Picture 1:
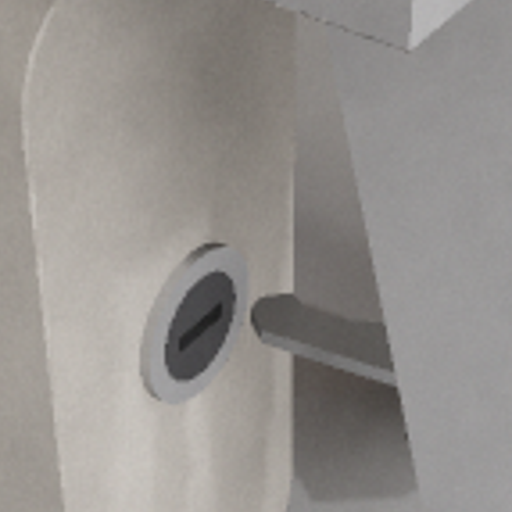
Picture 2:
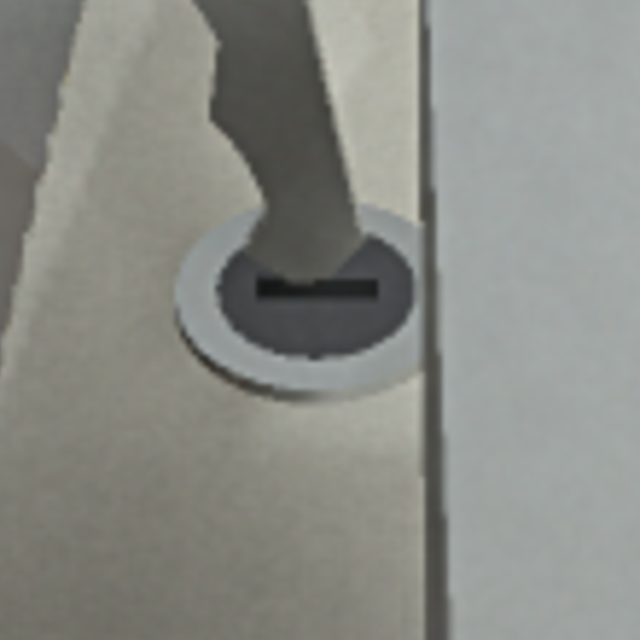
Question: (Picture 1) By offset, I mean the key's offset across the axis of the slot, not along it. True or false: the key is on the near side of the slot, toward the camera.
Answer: True
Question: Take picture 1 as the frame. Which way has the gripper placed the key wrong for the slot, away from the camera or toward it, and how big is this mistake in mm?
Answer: Toward the camera, 4.4 mm.
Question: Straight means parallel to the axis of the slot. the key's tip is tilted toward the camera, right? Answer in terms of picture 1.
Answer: yes
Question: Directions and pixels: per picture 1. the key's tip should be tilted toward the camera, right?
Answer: no
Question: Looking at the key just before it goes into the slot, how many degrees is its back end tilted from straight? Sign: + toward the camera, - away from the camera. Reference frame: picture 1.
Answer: -7°
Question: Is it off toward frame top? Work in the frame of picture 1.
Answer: Yes
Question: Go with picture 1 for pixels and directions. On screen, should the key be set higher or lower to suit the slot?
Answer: lower
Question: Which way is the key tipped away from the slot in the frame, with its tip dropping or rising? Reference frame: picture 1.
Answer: dropping
